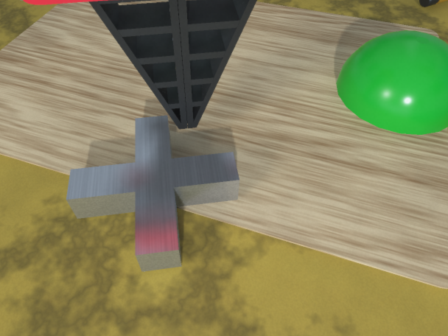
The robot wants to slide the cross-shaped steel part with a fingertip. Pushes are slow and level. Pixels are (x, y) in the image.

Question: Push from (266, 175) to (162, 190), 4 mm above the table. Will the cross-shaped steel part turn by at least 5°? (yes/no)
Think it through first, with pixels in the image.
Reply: In the image, it goes mostly left.
The center of mass is at (156, 184). Projected to the push's height, it's at (157, 189).
The push's line passes through the center of mass.
Pushing left, through the center of mass, slides it with almost no turn.
Answer: no
